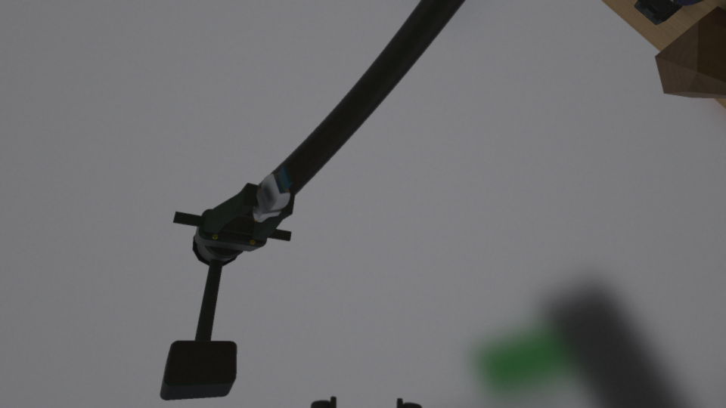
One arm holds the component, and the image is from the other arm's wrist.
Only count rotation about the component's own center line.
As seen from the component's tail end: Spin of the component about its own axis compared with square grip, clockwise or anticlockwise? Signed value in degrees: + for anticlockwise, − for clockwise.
-22
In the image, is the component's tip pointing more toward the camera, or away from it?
Toward
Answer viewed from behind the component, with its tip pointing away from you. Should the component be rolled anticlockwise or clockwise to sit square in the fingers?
Anticlockwise
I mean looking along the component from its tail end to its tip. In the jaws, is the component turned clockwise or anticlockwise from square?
Clockwise
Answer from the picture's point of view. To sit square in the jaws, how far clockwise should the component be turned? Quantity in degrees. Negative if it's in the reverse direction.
22
